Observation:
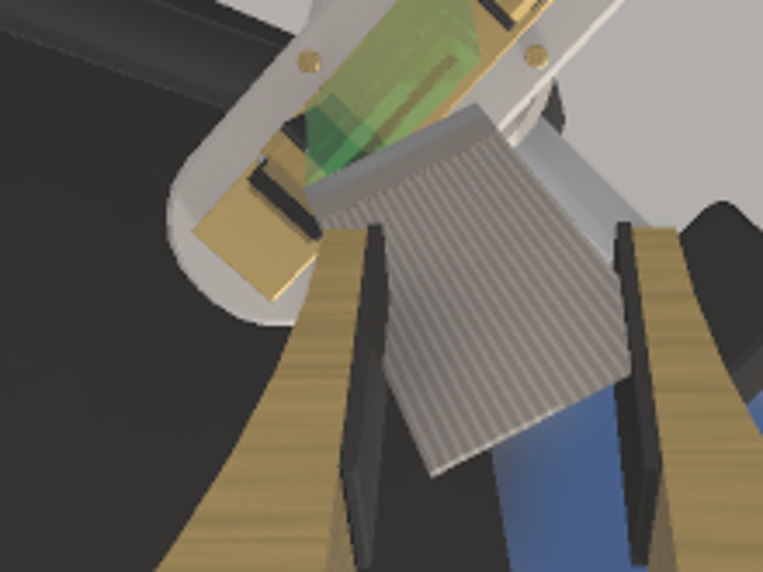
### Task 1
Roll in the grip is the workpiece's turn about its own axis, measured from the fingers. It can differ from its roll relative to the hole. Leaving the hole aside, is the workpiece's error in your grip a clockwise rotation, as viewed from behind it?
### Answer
No
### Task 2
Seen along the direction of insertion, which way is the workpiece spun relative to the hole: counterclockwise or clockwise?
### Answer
It's spun clockwise.
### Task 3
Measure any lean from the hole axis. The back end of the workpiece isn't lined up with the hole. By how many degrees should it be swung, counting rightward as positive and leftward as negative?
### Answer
-13°
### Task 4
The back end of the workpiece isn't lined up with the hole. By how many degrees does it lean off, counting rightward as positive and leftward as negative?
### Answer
+13°
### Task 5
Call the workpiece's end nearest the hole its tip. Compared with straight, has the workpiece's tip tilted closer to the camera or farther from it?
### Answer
Farther from the camera.
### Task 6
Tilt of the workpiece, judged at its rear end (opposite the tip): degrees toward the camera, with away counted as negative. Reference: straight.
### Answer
7°
